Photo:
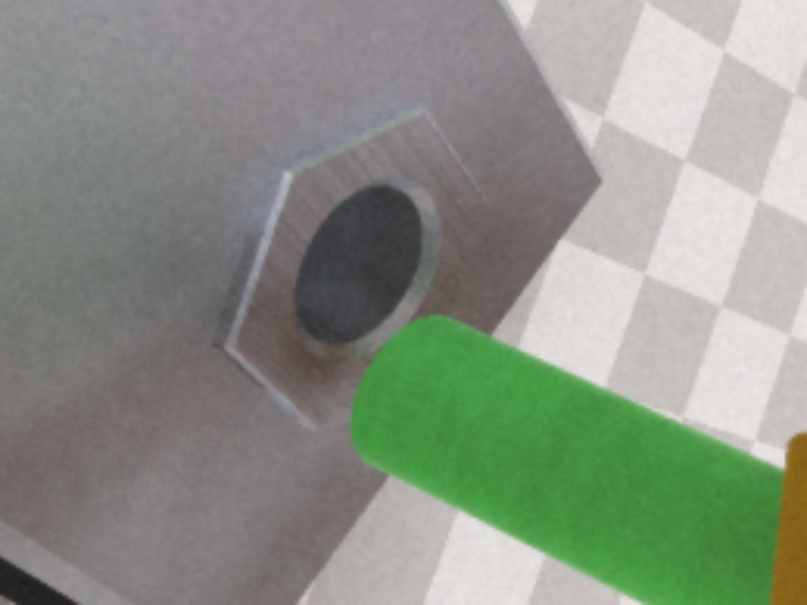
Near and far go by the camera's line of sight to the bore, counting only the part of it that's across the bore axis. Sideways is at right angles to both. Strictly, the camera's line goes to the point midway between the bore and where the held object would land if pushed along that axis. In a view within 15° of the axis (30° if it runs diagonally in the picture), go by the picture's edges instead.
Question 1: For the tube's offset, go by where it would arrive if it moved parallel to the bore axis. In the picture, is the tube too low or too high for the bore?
It's too low in the picture.
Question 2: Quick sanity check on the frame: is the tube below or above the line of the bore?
Below
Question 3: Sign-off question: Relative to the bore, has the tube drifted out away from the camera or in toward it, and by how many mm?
In toward the camera, 4.5 mm
